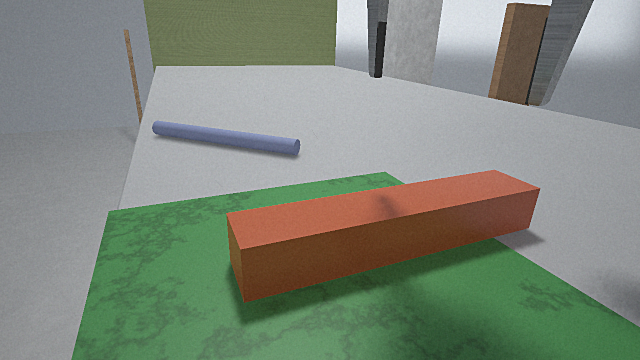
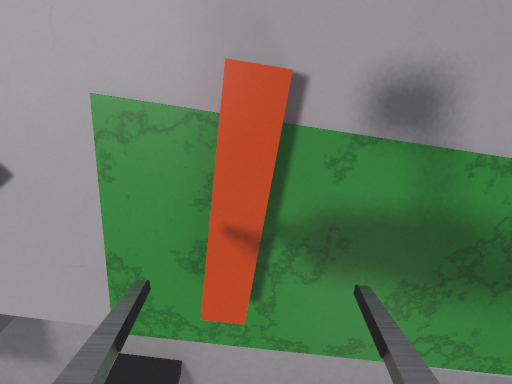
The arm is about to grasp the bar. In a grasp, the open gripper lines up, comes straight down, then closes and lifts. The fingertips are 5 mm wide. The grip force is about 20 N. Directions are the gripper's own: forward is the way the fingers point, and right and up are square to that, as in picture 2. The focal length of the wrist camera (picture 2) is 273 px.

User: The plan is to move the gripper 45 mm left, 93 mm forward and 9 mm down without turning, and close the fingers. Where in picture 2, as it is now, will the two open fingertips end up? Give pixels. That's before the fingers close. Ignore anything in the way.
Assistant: (136, 204) and (255, 207)

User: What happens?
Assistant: A finger hits the bar on the way in.
